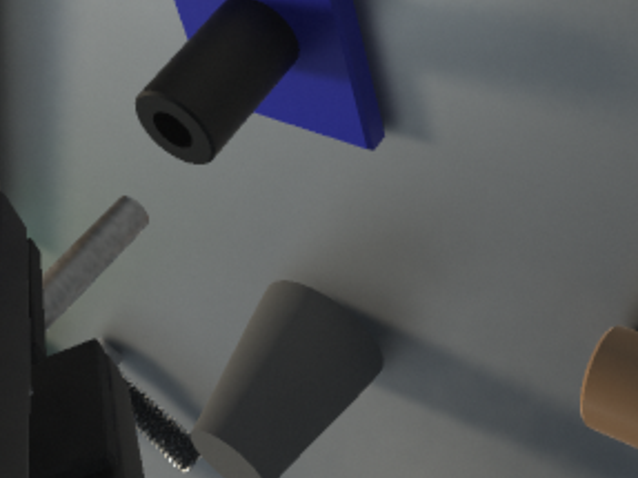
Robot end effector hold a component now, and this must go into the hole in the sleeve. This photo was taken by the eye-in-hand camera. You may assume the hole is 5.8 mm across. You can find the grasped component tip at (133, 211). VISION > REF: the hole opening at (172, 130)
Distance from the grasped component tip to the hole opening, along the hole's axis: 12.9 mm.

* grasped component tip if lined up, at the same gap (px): (107, 204)
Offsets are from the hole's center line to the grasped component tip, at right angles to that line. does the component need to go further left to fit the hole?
yes
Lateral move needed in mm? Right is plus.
-2.8 mm
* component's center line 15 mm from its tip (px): (48, 298)
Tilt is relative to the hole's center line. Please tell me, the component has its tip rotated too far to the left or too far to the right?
Too far to the right.
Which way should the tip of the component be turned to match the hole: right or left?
Left
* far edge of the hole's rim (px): (165, 138)
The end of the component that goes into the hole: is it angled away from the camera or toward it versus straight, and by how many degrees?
Away from the camera, 7°
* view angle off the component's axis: 59°
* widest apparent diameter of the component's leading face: 39 px
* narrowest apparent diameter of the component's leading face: 20 px
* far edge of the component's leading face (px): (127, 218)
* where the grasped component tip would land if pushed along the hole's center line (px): (199, 135)
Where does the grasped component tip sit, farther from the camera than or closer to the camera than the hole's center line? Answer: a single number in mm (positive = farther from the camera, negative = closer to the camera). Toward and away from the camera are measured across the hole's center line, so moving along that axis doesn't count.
-3.4
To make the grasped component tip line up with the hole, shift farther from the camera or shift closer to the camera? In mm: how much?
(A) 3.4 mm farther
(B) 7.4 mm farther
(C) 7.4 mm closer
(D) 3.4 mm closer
A
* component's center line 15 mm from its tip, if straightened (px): (49, 308)
